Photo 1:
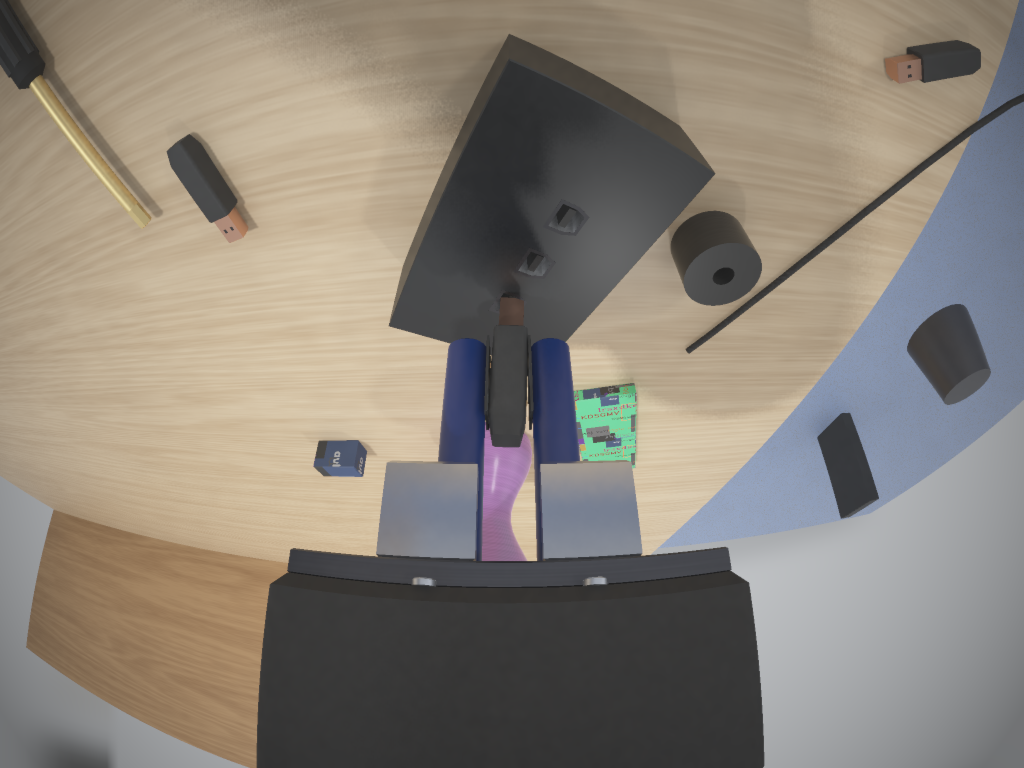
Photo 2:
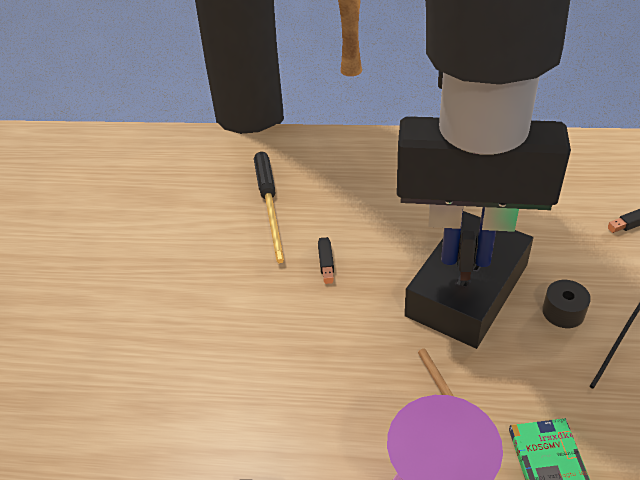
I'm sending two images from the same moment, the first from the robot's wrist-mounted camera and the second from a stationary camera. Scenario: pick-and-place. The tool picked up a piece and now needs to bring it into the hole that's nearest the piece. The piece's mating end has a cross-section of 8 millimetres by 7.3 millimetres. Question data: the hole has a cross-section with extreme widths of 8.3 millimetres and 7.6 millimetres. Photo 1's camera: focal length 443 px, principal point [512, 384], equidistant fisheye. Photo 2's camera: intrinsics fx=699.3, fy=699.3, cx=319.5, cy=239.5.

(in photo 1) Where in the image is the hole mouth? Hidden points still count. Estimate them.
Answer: [508, 304]
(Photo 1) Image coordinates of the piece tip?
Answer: [512, 305]
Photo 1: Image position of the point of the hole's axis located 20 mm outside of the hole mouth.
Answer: [508, 352]
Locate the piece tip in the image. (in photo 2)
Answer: [465, 276]
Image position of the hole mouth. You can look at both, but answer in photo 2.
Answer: [463, 281]
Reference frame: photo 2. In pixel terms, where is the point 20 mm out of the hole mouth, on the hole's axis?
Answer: [465, 263]
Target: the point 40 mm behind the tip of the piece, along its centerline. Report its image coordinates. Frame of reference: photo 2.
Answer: [468, 241]
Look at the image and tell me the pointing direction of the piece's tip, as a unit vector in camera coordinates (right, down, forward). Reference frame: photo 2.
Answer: [0.11, 0.66, 0.74]
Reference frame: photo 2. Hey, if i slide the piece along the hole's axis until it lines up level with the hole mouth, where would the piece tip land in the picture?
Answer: [464, 279]
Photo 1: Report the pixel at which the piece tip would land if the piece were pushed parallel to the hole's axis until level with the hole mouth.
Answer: [512, 298]
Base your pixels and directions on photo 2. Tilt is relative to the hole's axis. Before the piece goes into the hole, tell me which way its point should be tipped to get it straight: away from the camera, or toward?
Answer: Toward
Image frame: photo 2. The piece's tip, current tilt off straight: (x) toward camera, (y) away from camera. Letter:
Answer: y
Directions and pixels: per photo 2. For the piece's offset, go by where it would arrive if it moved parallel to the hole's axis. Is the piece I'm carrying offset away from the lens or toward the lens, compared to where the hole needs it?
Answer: It's offset away from the lens.
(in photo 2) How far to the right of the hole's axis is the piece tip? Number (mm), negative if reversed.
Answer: 0.8
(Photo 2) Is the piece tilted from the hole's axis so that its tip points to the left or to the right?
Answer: Right
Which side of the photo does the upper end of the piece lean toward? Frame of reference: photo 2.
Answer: The left.
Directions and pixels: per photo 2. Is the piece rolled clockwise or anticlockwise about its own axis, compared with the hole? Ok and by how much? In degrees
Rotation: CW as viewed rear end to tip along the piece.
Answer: Anticlockwise, 26°
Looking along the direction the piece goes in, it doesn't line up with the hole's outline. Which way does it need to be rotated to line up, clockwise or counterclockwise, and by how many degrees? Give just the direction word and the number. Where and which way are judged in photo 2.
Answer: clockwise 26
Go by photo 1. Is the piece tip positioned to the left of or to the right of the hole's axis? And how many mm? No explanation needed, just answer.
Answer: Right, 1.1 mm
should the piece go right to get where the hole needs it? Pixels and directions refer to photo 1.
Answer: no
